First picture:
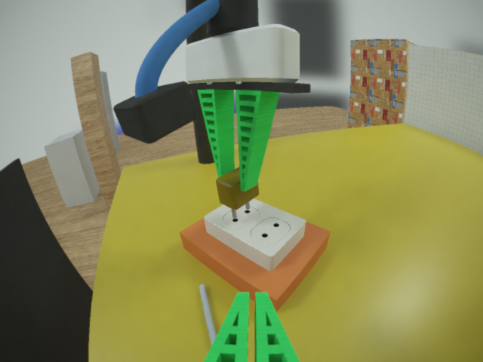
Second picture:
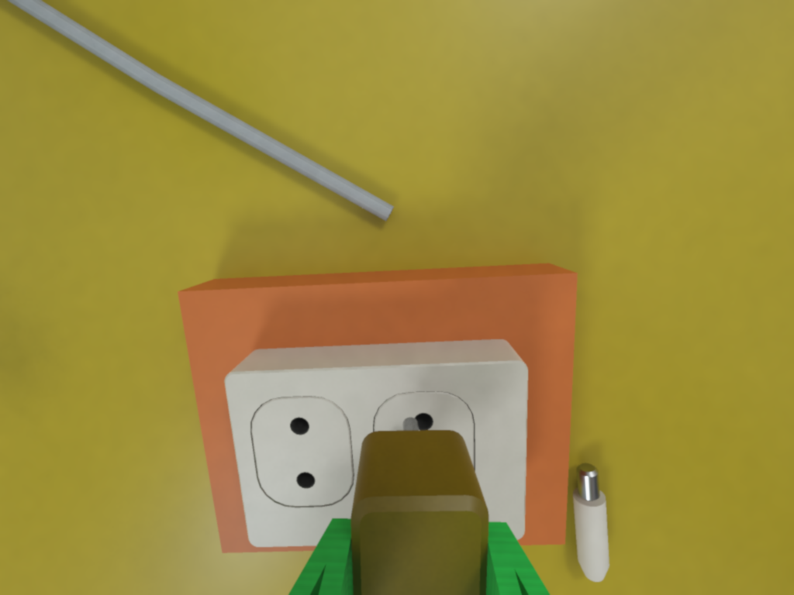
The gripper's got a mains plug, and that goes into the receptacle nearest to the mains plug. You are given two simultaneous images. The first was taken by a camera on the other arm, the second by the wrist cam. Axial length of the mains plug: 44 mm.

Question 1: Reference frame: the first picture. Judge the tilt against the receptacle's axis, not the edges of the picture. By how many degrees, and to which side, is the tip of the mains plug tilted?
3° to the right
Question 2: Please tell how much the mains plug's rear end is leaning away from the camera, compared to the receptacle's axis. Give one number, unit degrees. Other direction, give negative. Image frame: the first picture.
0
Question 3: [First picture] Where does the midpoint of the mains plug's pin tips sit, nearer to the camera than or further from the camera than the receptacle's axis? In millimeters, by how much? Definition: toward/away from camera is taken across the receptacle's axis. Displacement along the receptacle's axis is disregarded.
5.9 mm nearer
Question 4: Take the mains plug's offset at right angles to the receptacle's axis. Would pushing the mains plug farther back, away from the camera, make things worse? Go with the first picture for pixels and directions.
No
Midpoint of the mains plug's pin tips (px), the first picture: (241, 213)
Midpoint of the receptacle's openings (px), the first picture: (241, 215)
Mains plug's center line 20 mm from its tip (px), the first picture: (239, 196)
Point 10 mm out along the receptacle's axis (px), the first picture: (240, 208)
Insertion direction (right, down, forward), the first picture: [0.06, 0.88, 0.47]
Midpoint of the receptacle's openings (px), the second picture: (424, 449)
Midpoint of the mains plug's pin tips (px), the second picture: (410, 454)
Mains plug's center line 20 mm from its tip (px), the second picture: (413, 501)
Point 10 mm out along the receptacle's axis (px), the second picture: (426, 470)
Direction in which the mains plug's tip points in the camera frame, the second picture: [-0.01, -0.17, 0.99]
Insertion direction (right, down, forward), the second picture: [0.02, -0.21, 0.98]
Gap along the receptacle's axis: 8.0 mm
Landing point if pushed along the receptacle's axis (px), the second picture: (410, 438)
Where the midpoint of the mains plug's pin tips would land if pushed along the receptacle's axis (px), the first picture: (242, 219)
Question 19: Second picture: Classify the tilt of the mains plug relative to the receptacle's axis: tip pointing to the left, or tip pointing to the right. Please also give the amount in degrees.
2° left
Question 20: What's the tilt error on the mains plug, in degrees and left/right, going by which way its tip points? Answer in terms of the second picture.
2° left
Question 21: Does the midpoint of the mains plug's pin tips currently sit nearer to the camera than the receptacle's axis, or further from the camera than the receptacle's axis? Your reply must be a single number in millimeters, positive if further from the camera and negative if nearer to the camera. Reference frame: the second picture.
-4.0
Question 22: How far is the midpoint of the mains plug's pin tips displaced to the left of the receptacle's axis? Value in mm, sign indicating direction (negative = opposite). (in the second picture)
4.3
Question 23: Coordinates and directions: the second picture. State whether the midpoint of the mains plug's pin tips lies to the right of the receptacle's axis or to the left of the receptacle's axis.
Left
